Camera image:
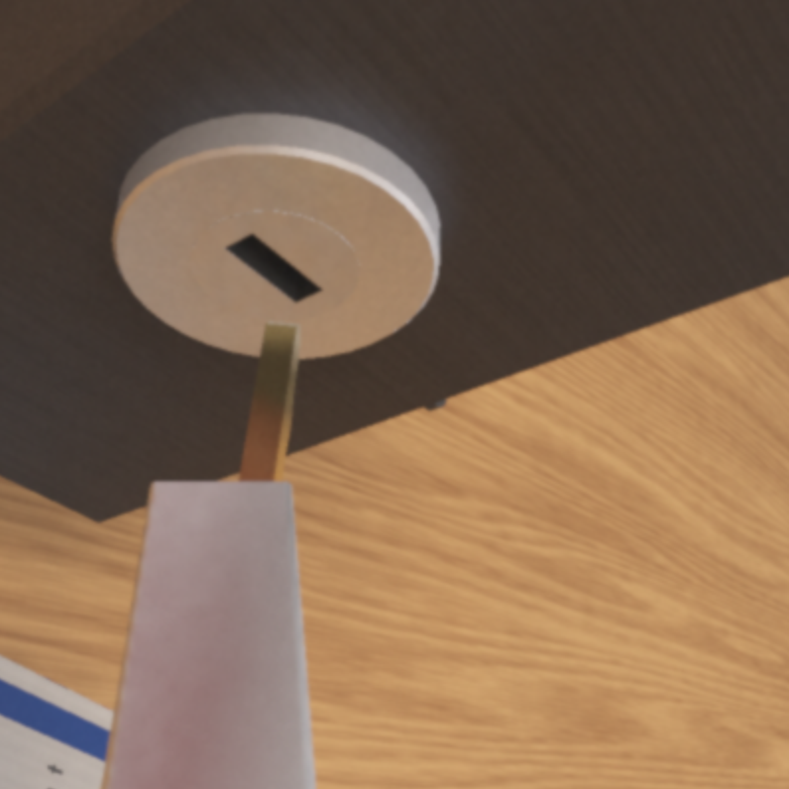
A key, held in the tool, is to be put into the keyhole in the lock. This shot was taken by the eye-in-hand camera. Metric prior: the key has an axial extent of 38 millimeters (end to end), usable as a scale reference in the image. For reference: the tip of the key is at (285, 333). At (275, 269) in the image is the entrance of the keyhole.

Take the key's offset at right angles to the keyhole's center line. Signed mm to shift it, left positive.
1.4 mm
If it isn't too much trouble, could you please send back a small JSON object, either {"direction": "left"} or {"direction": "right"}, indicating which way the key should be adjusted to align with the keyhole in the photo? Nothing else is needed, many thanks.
{"direction": "left"}
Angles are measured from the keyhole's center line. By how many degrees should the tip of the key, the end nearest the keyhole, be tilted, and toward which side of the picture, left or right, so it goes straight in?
3.0° to the left
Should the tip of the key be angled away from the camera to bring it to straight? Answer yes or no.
no
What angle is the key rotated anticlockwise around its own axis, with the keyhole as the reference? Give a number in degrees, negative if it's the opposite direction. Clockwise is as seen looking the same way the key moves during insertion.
-40.6
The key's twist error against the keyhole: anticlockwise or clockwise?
The twist error is clockwise.
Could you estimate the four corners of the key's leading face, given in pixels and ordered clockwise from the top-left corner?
(270, 321), (300, 324), (300, 345), (270, 342)
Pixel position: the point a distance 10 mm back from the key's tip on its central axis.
(270, 429)
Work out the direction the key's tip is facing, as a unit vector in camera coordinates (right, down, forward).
[0.11, -0.85, 0.51]
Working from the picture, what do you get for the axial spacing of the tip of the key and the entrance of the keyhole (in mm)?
6.6 mm
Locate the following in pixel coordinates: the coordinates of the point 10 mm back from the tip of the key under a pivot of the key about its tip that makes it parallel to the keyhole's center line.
(276, 439)
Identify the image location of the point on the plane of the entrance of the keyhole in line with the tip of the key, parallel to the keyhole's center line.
(291, 268)
